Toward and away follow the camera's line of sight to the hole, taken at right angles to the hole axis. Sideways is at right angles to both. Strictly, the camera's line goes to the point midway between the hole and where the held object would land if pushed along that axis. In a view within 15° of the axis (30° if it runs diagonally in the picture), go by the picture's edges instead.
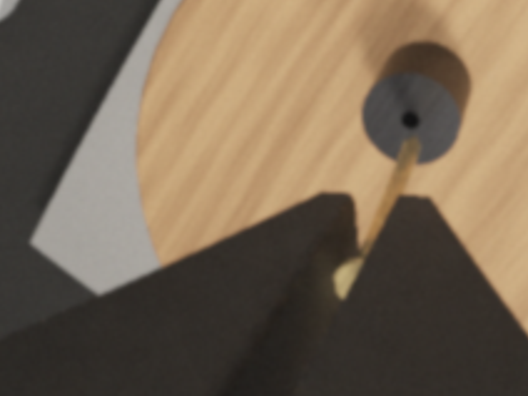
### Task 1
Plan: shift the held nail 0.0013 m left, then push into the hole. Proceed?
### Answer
Yes. It's already straight, so go ahead.
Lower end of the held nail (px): (415, 136)
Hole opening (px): (410, 120)
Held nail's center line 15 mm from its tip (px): (393, 193)
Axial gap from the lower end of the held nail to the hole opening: 0.0027 m
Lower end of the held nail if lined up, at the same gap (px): (406, 128)
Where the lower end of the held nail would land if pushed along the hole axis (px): (419, 127)
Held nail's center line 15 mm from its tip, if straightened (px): (393, 193)
